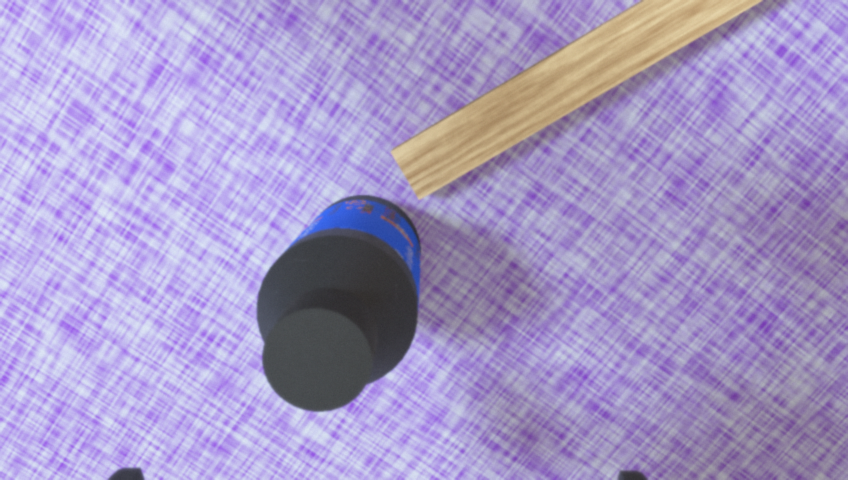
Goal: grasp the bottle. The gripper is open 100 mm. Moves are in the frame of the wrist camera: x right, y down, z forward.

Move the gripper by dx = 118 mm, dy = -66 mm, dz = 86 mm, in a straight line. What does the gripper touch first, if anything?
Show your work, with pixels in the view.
Path of the gripper's tip: [380, 476] to [740, 193]
Height above the table: 153 mm to 54 mm
After 49 mm, a finger hits the bottle at [319, 365].
Answer: The bottle

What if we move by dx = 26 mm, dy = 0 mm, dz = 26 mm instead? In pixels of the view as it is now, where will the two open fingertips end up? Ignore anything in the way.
[291, 437] and [689, 440]

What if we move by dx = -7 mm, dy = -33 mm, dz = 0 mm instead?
[110, 319] and [583, 321]
